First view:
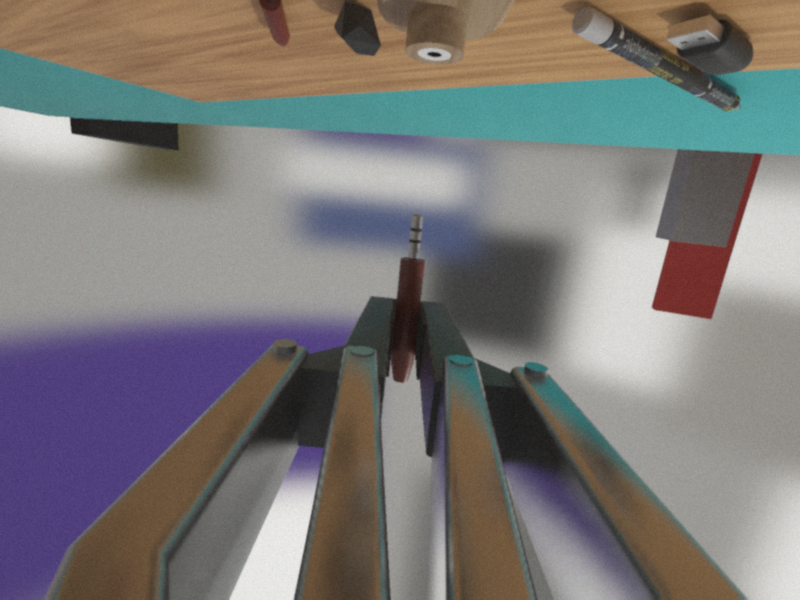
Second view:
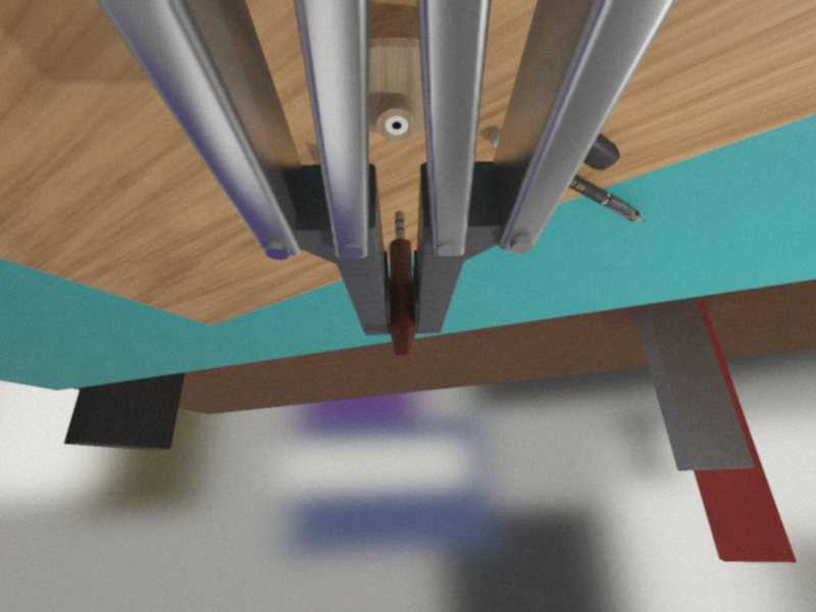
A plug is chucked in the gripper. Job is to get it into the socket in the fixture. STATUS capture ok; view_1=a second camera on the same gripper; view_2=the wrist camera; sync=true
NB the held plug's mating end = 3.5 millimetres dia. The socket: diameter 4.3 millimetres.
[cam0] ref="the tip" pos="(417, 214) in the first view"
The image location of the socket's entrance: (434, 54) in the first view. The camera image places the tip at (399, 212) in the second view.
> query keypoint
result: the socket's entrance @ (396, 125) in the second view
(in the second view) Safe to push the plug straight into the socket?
Yes. It's lined up and straight, so guide it straight in.
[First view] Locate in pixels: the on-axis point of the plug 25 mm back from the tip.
(409, 293)
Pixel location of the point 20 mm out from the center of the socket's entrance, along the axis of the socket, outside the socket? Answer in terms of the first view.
(426, 131)
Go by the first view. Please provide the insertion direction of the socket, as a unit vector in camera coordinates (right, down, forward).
[0.10, -0.96, -0.25]
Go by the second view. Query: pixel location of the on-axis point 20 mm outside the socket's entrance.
(397, 162)
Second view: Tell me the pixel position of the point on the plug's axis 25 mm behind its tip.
(401, 272)
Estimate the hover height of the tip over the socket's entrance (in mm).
43.8
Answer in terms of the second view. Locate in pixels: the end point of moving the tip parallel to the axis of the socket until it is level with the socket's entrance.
(396, 125)
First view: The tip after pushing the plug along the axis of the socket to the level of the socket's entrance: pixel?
(434, 54)
